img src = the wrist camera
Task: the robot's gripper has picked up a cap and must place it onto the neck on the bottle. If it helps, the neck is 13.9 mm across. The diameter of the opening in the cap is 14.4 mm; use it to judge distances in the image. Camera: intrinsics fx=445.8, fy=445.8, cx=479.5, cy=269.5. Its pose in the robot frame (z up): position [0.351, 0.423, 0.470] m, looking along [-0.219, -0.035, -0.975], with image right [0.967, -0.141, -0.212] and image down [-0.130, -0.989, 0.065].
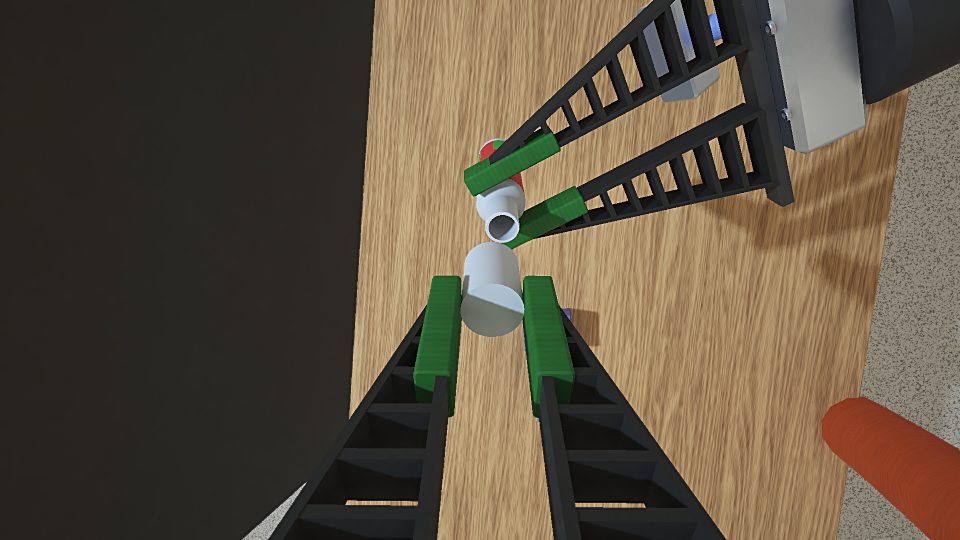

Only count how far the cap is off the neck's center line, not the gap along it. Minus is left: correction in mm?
5 mm
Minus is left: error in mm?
-5 mm
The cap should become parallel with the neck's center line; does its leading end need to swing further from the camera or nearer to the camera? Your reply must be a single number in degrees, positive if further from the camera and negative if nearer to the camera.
-2
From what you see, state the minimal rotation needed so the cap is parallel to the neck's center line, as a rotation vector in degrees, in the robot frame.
[2, 0, 0]
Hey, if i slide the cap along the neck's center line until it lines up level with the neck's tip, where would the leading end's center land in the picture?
(490, 230)
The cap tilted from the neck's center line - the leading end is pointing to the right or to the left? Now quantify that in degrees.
0°
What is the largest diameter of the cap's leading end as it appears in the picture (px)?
54
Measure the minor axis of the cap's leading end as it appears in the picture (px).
47
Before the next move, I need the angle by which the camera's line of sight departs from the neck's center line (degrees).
26
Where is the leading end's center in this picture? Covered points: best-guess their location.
(491, 265)
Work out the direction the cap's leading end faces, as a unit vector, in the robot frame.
[-0.12, 0.44, -0.89]
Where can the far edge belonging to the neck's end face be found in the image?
(503, 243)
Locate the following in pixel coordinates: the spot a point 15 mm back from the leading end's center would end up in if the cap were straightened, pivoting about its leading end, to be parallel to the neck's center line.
(491, 289)
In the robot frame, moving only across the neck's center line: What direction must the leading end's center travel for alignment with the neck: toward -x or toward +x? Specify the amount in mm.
5 mm +x
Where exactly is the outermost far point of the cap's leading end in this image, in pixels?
(492, 288)
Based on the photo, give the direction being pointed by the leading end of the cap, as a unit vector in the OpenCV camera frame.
[0.01, -0.48, 0.88]
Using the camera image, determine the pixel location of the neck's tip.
(502, 227)
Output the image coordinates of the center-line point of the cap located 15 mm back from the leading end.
(491, 287)
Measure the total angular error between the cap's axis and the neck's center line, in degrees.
2
